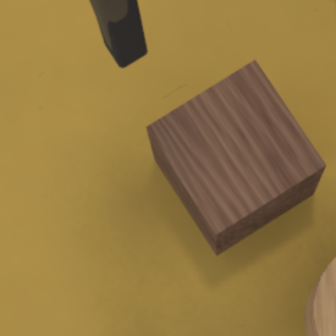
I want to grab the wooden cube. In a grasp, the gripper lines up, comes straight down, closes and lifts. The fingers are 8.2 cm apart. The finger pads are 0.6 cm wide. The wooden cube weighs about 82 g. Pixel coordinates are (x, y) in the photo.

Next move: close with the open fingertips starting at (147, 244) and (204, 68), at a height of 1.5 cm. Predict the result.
It slips out as the fingers close.
